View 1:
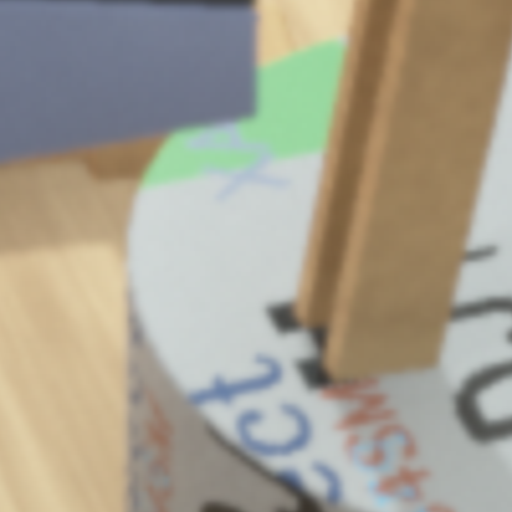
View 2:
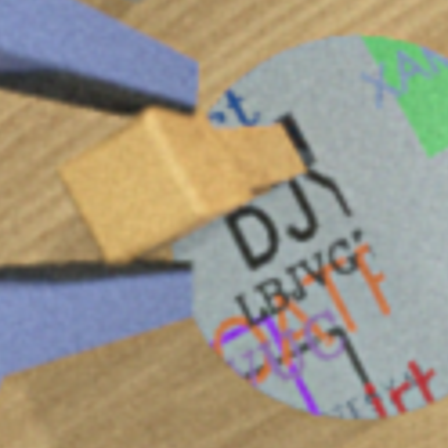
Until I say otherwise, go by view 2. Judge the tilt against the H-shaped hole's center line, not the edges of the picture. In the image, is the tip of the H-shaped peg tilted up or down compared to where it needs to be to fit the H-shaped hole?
up
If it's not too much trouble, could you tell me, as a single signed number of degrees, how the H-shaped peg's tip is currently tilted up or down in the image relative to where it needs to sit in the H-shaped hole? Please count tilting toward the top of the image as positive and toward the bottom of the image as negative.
+4°
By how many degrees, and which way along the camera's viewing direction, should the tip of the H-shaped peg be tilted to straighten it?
7° toward the camera
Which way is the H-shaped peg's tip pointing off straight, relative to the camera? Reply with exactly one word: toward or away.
away
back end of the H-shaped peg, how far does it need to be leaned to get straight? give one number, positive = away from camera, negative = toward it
+7°
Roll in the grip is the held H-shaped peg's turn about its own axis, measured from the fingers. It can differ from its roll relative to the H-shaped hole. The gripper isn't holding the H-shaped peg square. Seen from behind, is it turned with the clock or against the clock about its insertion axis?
It's turned against the clock.
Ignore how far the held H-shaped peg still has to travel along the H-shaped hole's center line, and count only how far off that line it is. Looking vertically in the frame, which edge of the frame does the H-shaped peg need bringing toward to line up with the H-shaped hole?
The top edge
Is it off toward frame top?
No
